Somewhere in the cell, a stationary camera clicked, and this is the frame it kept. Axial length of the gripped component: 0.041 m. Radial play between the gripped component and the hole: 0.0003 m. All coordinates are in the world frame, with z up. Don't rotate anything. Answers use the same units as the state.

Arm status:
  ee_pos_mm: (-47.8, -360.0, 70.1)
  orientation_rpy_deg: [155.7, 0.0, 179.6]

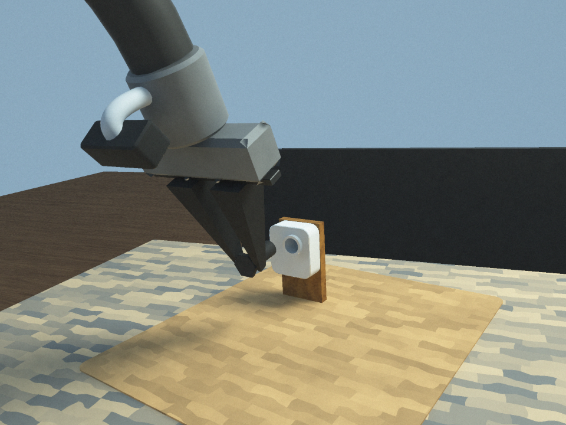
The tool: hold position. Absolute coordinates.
(-47.8, -360.0, 70.1)
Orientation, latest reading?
[155.7, 0.0, 179.6]
